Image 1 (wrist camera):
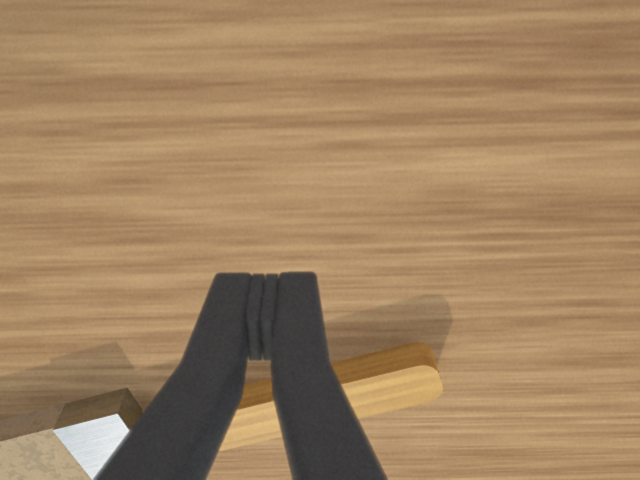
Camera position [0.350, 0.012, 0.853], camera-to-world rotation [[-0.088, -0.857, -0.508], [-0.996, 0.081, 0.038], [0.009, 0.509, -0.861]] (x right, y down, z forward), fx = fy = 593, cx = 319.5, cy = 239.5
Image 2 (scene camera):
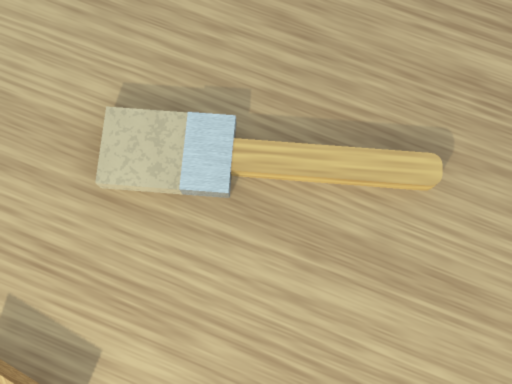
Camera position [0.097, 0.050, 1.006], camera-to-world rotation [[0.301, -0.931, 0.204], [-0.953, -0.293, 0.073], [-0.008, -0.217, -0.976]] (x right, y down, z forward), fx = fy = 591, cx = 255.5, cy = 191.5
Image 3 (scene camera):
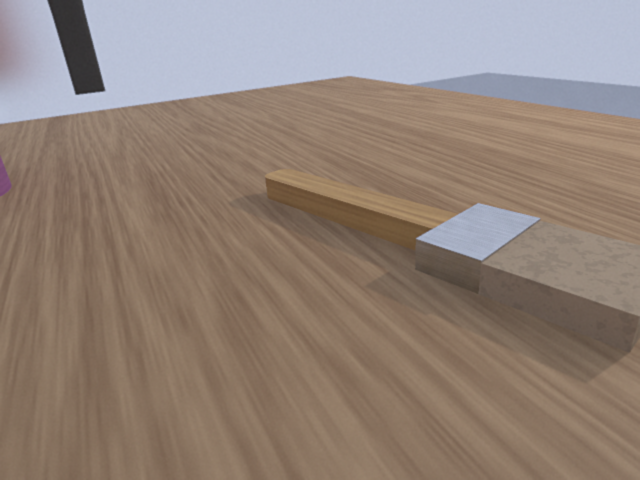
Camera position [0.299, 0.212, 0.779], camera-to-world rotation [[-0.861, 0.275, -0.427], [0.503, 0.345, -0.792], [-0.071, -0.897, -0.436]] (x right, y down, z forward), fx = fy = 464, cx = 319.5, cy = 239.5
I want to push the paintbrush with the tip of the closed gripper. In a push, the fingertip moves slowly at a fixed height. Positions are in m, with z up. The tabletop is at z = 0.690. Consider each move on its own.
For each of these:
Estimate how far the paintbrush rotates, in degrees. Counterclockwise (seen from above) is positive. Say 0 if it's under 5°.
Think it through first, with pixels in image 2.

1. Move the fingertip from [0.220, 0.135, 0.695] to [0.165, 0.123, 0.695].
Center of mass: [237, 157]
Path: [182, 64] to [171, 159]
Looking along the push, its line passes 0.036 m right of the center of mass.
Pushing on the right turns it counterclockwise.
Answer: 17

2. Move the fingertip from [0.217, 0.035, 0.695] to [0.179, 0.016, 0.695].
Center of mass: [237, 157]
Path: [351, 119] to [366, 193]
Looking along the push, its line passes 0.065 m left of the center of mass.
Pushing on the left turns it clockwise.
Answer: -15

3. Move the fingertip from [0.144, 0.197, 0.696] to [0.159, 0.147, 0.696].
Center of mass: [237, 157]
Path: [29, 155] to [124, 156]
The line of the push goes through the center of mass.
That leaves almost no lever to turn it.
Answer: 0

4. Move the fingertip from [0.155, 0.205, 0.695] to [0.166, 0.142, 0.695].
Center of mass: [237, 157]
Path: [24, 133] to [138, 148]
Looking along the push, its line passes 0.002 m right of the center of mass.
That leaves almost no lever to turn it.
Answer: 0
